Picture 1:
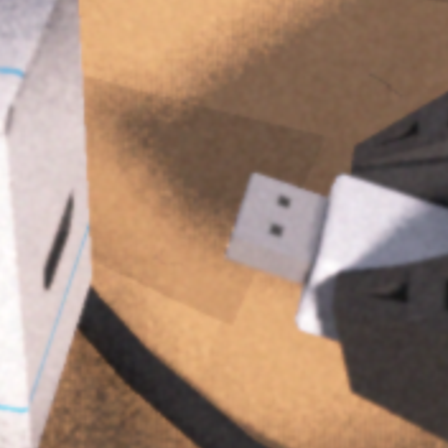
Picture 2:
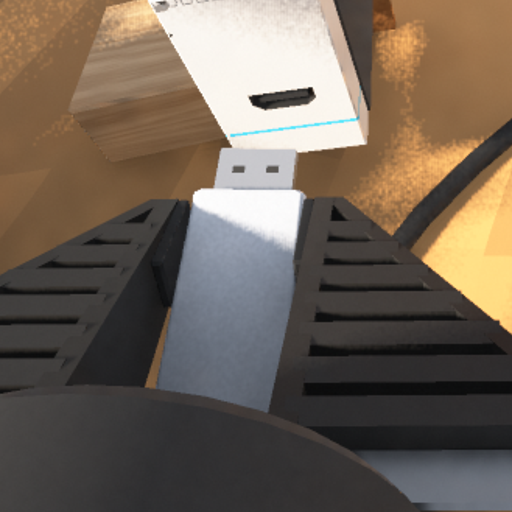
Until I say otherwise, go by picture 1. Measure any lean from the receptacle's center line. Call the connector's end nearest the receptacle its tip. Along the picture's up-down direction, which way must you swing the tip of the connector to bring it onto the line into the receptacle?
Downward
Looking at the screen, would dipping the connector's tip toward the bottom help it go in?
Yes
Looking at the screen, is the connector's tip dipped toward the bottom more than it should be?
No
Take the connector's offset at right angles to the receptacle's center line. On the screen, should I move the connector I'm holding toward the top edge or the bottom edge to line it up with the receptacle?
bottom
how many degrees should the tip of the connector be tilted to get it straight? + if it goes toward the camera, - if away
-6°
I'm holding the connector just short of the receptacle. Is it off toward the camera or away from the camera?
It's off toward the camera.
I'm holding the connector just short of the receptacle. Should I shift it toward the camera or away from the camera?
I should shift it away from the camera.
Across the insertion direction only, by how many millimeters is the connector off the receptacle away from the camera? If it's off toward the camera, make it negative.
-4.2 mm
